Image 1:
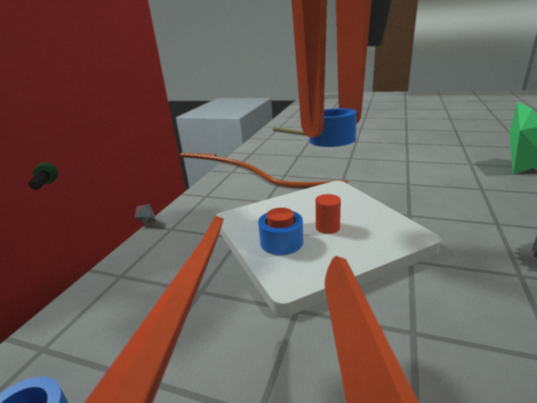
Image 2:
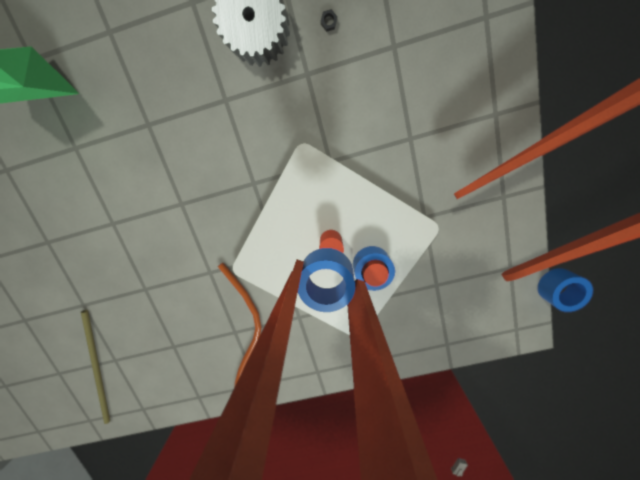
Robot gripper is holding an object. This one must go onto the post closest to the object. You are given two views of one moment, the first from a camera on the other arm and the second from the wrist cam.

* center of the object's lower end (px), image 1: (332, 140)
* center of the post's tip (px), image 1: (328, 199)
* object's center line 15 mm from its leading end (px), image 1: (331, 116)
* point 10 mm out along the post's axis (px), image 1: (328, 186)
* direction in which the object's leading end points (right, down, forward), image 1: [0.09, 0.91, 0.41]
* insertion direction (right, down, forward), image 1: [0.07, 0.89, 0.46]
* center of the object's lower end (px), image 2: (326, 272)
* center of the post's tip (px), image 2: (331, 250)
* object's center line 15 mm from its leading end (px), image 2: (326, 285)
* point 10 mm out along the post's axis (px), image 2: (331, 255)
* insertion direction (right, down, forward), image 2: [0.02, -0.29, 0.96]
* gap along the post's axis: 40 mm
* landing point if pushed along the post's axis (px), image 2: (326, 248)
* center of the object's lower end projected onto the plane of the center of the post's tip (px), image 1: (331, 197)
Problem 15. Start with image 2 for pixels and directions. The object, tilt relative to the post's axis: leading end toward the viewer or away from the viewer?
toward
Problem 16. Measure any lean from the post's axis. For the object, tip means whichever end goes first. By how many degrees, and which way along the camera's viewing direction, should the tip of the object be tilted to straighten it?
3° away from the camera
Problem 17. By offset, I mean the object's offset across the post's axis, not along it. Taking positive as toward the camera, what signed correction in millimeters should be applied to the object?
-1 mm
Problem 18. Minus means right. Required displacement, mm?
-3 mm
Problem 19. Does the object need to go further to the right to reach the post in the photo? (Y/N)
Y
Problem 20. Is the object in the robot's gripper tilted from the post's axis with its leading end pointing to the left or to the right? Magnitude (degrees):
right, 2°
